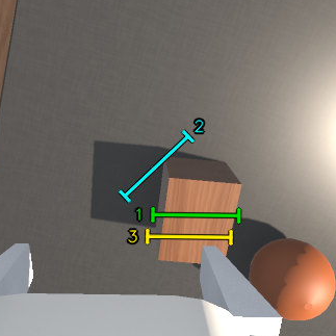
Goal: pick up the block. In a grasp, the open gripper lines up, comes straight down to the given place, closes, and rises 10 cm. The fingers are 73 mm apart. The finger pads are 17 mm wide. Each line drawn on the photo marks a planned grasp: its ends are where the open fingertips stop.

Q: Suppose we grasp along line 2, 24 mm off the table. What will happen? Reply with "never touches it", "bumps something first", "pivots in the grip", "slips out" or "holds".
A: slips out
